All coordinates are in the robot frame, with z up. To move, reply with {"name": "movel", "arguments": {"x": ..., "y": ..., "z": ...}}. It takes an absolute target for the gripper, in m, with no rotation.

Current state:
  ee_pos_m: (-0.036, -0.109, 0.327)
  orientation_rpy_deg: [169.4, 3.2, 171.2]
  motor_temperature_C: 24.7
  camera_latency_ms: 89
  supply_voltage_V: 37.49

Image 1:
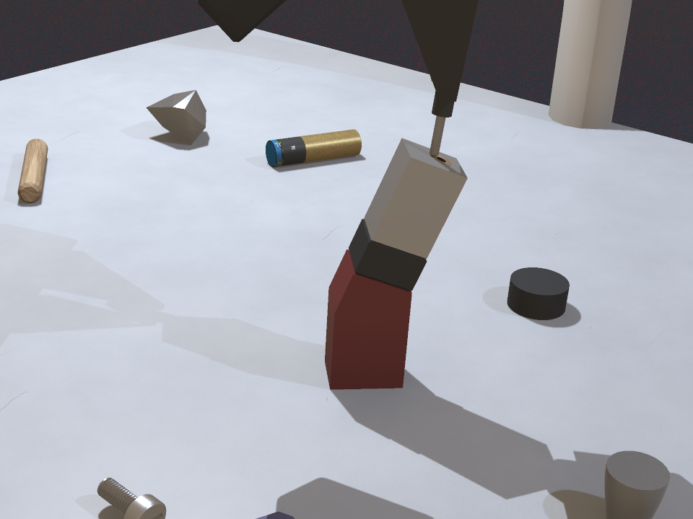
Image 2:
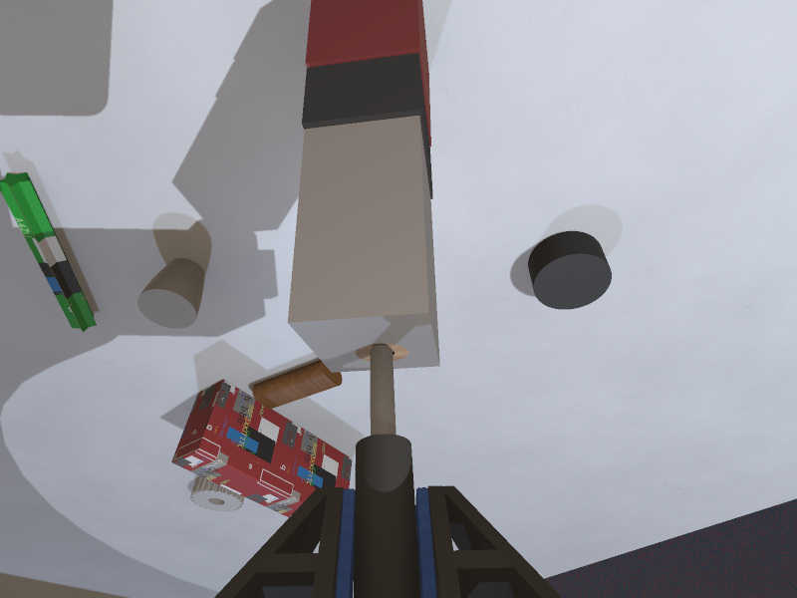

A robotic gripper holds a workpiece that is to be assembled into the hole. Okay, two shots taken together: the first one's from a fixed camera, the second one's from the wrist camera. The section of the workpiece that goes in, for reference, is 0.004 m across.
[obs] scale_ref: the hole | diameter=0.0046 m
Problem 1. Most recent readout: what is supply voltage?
37.49 V
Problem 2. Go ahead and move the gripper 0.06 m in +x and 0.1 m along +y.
{"name": "movel", "arguments": {"x": 0.024, "y": -0.009, "z": 0.327}}
